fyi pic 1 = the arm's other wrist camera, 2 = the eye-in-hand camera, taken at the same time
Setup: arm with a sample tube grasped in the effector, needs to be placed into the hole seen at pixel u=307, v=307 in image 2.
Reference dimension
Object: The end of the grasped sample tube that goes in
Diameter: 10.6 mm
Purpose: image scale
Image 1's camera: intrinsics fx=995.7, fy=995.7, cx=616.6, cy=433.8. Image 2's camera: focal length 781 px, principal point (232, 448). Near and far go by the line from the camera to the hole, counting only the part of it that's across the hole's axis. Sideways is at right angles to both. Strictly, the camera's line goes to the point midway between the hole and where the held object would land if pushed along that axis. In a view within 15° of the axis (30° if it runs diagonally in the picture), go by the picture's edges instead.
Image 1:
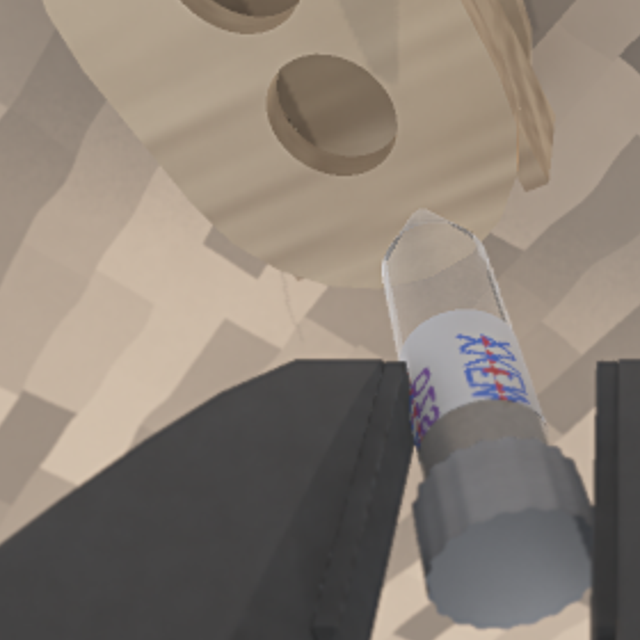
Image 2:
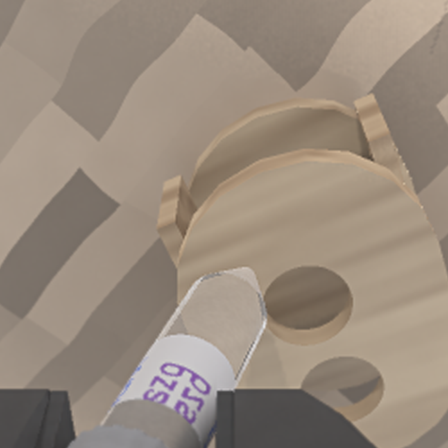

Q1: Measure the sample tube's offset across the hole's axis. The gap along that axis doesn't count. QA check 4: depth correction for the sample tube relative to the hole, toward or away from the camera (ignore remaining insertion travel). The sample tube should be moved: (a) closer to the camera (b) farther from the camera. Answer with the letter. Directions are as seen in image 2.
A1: b

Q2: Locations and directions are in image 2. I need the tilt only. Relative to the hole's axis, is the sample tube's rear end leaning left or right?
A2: left
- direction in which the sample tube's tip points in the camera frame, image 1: [-0.27, -0.66, 0.70]
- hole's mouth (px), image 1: (332, 117)
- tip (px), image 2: (246, 276)
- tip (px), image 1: (422, 220)
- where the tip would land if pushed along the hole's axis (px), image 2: (245, 254)
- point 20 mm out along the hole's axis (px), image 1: (286, 218)

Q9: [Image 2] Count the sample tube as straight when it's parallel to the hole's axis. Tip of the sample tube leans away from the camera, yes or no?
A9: Yes

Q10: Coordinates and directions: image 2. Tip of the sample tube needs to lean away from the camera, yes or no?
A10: No
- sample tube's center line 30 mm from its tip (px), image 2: (172, 405)
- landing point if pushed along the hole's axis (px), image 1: (430, 190)
